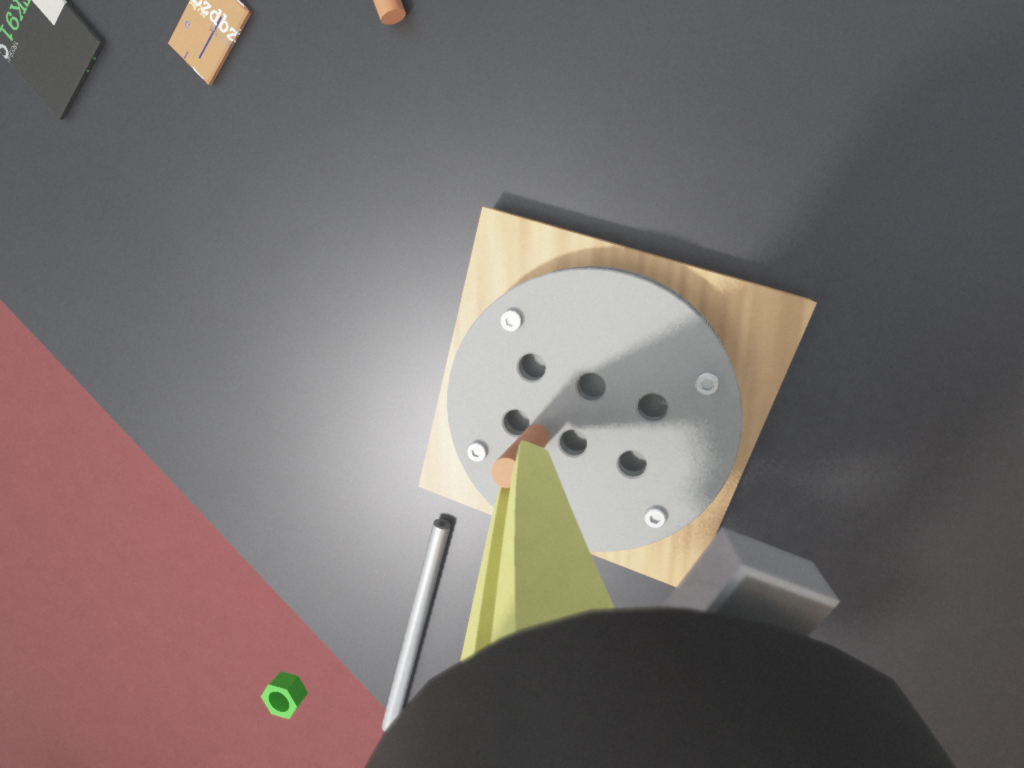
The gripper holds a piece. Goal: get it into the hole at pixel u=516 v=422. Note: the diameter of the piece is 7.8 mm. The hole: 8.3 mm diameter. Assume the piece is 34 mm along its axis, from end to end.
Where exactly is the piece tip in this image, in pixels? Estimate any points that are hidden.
(536, 436)

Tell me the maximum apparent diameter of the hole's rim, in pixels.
27

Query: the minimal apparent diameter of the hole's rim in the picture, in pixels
25

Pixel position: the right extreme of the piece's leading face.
(549, 437)

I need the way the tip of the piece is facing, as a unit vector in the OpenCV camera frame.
[0.25, -0.17, 0.95]

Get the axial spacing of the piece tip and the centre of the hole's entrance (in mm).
0.5

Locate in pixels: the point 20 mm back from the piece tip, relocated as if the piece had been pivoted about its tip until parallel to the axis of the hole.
(519, 461)

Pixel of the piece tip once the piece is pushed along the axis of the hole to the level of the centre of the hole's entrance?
(537, 436)

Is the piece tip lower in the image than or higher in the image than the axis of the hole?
Lower

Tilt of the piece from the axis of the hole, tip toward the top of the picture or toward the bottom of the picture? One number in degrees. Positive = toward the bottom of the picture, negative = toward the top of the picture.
+5

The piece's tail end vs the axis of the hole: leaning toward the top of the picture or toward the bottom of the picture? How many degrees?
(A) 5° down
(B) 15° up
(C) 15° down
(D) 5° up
D
